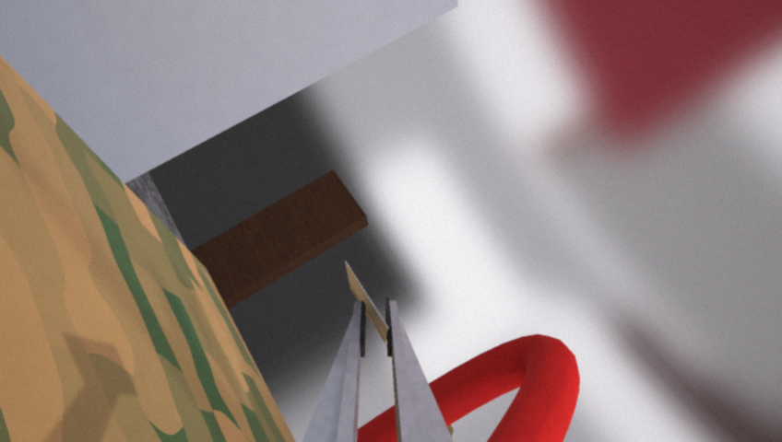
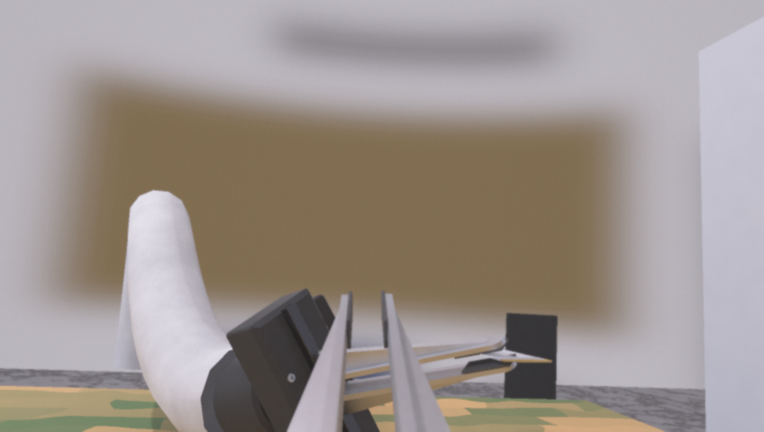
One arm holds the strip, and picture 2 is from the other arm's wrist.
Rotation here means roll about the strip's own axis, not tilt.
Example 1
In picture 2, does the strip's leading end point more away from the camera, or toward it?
Toward
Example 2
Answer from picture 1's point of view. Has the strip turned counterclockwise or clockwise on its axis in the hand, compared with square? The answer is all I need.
Counterclockwise
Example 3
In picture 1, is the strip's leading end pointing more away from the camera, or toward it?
Away
